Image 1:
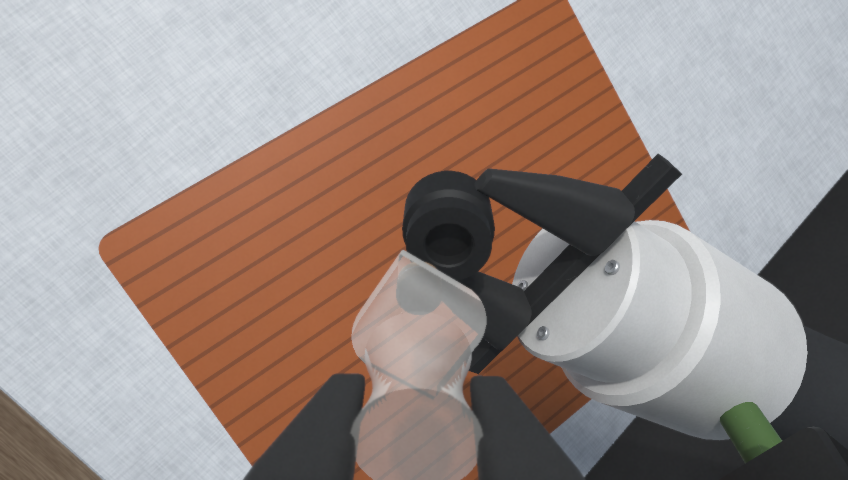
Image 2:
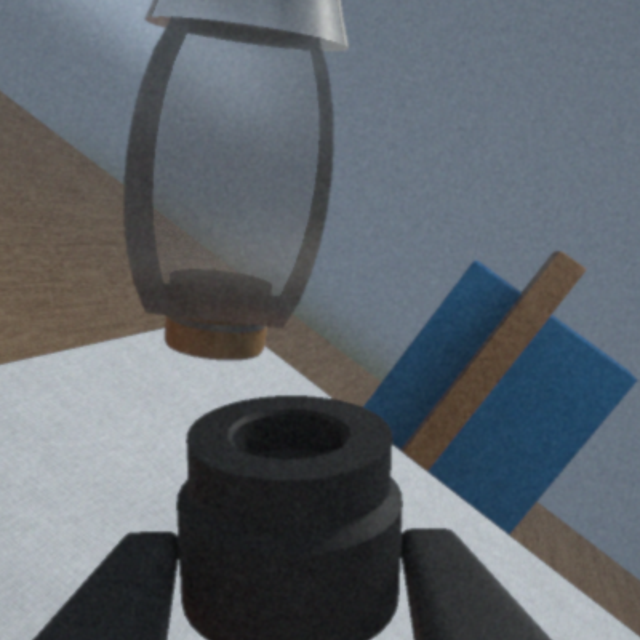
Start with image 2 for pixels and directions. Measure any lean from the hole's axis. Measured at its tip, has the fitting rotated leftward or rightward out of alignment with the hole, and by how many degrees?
Leftward, 8°
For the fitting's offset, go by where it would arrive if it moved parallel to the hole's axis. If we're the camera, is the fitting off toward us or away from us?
away from us
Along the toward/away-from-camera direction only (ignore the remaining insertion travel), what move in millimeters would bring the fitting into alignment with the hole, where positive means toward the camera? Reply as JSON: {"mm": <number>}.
{"mm": 4.1}
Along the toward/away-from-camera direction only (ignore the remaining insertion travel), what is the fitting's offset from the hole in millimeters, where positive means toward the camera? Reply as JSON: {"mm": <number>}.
{"mm": -4.1}
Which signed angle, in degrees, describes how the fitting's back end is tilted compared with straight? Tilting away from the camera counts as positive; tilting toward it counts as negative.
+3°
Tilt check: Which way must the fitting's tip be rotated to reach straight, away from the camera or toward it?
The tip must be rotated 3° away from the camera.
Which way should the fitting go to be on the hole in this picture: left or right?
right
